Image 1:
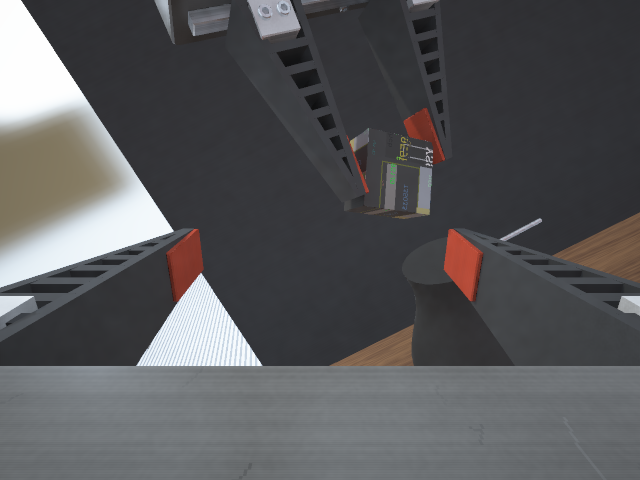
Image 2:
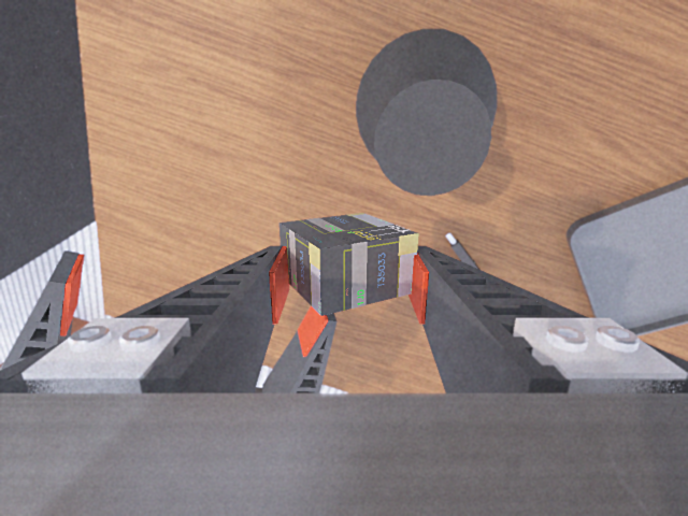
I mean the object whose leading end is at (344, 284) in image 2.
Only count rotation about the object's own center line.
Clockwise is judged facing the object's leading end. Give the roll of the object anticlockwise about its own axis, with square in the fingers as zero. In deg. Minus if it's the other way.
-28

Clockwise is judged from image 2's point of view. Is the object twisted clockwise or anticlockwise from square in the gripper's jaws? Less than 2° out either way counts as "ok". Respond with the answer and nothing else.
Anticlockwise
